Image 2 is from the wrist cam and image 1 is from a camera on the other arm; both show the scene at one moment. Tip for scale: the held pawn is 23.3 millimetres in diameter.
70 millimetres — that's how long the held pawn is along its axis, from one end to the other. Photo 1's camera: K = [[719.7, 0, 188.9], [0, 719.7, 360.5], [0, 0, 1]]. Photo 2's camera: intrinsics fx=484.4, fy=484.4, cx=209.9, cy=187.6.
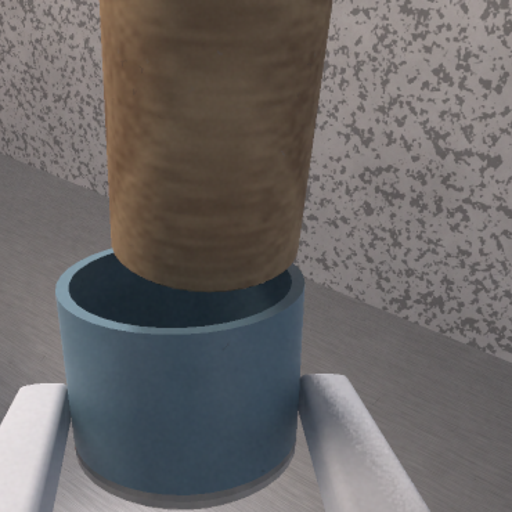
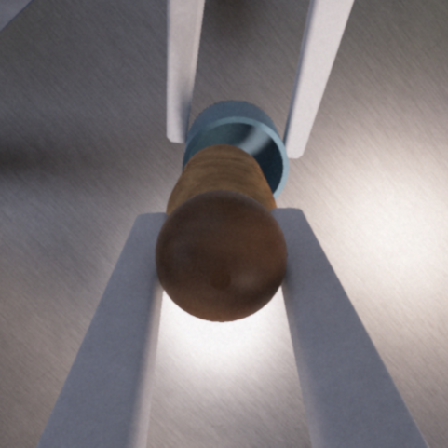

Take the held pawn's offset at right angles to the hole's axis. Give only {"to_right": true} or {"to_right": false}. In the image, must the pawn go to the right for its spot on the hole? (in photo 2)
{"to_right": true}
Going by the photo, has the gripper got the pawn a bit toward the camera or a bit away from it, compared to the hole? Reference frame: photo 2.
A bit away from the camera, 3.4 mm.
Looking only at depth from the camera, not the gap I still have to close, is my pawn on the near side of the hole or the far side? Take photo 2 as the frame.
It's on the far side.
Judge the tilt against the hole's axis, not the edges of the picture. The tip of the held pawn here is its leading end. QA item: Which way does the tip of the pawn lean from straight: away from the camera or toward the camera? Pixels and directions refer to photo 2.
The tip leans 11° away from the camera.
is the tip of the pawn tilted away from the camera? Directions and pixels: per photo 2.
yes
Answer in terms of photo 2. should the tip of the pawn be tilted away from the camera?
no
